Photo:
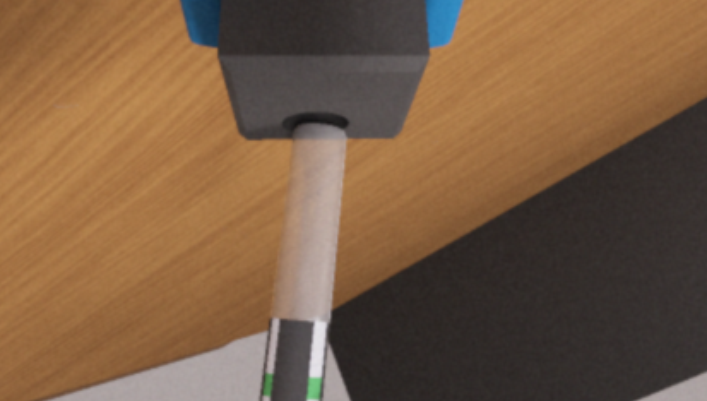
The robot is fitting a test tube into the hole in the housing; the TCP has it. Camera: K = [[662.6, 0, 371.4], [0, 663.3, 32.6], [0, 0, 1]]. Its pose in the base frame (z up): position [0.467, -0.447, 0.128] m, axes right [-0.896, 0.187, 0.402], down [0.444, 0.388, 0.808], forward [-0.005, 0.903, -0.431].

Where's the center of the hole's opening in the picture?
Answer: (315, 123)
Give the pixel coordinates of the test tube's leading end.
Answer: (320, 130)
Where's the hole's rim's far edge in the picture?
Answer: (315, 134)
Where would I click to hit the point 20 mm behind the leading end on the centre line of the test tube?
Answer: (307, 249)
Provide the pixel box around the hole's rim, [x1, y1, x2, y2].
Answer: [281, 111, 349, 134]
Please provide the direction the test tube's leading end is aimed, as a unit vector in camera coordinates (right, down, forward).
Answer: [0.07, -0.91, 0.41]
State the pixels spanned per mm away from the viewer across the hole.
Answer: 1.9
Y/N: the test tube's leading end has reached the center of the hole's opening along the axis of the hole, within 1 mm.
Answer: yes
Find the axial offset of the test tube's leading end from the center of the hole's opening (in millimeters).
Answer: 0.7
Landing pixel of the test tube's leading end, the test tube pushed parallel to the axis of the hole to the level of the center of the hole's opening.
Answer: (320, 127)
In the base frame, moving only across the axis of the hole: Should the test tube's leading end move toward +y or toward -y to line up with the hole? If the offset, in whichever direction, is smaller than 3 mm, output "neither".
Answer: neither
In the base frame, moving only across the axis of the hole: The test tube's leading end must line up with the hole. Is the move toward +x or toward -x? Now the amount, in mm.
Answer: 0.3 mm +x
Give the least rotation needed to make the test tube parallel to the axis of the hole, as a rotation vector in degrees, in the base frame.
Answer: [1, -7, -1]
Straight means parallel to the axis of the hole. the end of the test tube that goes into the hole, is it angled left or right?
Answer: right
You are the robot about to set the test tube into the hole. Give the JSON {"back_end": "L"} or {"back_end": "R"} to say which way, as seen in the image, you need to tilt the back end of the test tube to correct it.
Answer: {"back_end": "R"}
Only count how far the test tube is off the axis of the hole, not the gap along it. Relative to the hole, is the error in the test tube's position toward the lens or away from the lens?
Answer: Away from the lens
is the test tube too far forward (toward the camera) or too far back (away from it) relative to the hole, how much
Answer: too far back, 1.7 mm
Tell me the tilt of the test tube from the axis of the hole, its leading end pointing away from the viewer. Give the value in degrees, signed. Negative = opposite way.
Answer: -3.2
